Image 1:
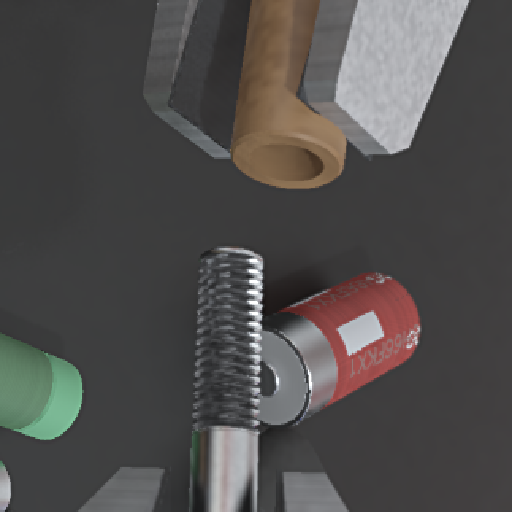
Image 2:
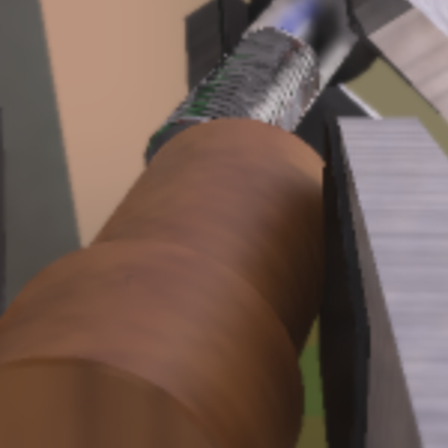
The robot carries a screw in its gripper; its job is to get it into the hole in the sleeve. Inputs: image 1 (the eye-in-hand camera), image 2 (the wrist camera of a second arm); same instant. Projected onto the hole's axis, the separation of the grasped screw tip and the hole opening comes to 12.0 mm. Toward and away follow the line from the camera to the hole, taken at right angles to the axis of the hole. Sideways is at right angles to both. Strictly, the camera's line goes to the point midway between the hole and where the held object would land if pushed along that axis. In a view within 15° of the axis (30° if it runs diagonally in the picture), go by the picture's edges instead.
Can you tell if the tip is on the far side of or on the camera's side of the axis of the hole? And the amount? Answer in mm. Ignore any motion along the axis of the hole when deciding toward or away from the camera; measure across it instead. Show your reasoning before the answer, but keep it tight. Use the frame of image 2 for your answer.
Image 2: tip at (195, 171), hole at (240, 217)
Image 1: tip at (231, 259), hole at (286, 163)
Let g be the gap along the axis, d the offset away from image 2's camera, and s the offset to the right in image 2
s ≈ -4.2 mm
In image 2 it looks 1.3 mm out along the axis: 0.38 g - 0.93 d - 0.04 s = 1.3
In image 1 it looks 11.8 mm out along the axis: 0.89 g - 0.18 d - 0.42 s = 11.8
Solving: g = 12.0 mm, d = 3.7 mm
Answer: Far side, 3.7 mm
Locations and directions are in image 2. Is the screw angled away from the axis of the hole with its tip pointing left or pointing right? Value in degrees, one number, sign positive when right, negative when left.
-3
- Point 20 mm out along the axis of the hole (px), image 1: (265, 321)
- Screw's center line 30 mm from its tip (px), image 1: (223, 505)
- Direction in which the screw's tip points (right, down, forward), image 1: [0.02, -0.98, 0.19]
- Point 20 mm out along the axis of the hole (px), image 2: (290, 127)
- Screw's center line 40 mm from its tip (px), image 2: (325, 9)
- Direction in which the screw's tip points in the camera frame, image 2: [-0.27, 0.34, -0.90]
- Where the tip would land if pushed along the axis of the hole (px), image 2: (158, 228)
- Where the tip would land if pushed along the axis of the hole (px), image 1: (244, 167)
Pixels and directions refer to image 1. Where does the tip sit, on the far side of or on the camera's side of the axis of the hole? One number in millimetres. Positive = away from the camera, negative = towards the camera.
2.5
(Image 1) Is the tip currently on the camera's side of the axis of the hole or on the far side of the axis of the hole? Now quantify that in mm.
Far side, 2.5 mm
